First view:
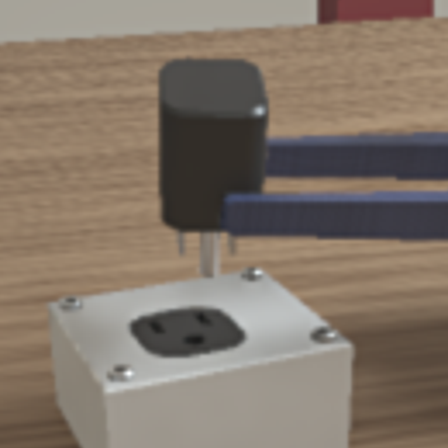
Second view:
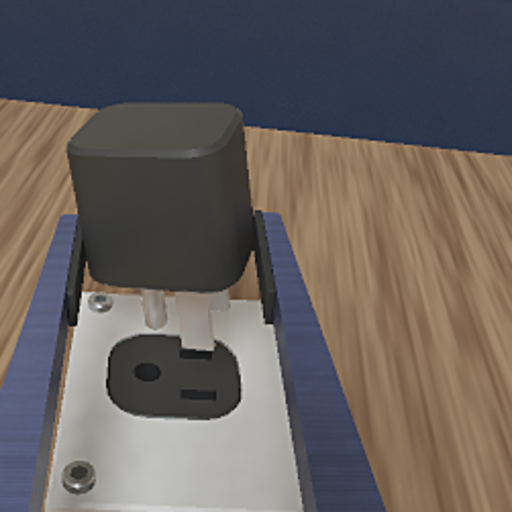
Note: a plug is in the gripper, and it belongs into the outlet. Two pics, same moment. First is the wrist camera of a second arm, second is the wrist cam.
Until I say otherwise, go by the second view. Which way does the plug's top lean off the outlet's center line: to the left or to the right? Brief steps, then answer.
Tip at (183, 326)
30 mm back along its center line: (164, 196)
If it were straight, that would be at (193, 197)
The difference has a component of 29.2 px to the left
At about 5.15 px/mm, that's 29.2 / 5.15 = 5.7 mm
Its top leans asin(5.7 / 30) = 11° that way, so its tip points to the right
Answer: left

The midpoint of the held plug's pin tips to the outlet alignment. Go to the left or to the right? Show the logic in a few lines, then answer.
Tip at (183, 326), outlet at (174, 373)
Gap along the axis ≈ 17.4 mm
Pushed straight in, it lands at (178, 394)
Its miss has a component of 5.7 px to the right
Scale that way ≈ 4.6 px/mm
Offset = 5.7 / 4.6 = 1.2 mm
Answer: left

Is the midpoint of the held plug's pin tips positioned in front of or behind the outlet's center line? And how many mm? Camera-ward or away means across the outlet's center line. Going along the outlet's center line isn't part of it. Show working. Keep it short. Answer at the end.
The second view: tip at (183, 326), outlet at (174, 373)
The first view: tip at (207, 260), outlet at (186, 330)
Let g be the gap along the axis, d the offset away from the second view's camera, and s the offset to the right in the second view
s ≈ 1.2 mm
In the second view it looks 9.2 mm out along the axis: 0.76 g + 0.65 d = 9.2
In the first view it looks 5.8 mm across the axis (right is positive): -0.97 d - 0.26 s = 5.8
Solving: g = 17.5 mm, d = -6.3 mm
Answer: 6.3 mm in front

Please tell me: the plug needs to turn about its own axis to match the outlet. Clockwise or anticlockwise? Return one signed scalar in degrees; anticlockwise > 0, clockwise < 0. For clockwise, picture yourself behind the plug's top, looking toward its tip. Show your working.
Across its tip, its midline runs from (146, 322) to (221, 329)
Matched to the outlet, that would run from (144, 330) to (223, 321)
So it's rolled about 18° clockwise
Answer: 18
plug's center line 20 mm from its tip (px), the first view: (209, 187)
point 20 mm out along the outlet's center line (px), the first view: (184, 255)
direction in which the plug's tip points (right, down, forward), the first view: [-0.03, 0.77, 0.64]
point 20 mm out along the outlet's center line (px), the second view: (179, 296)
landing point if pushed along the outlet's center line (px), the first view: (209, 325)

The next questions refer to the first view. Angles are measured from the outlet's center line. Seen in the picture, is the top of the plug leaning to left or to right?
right
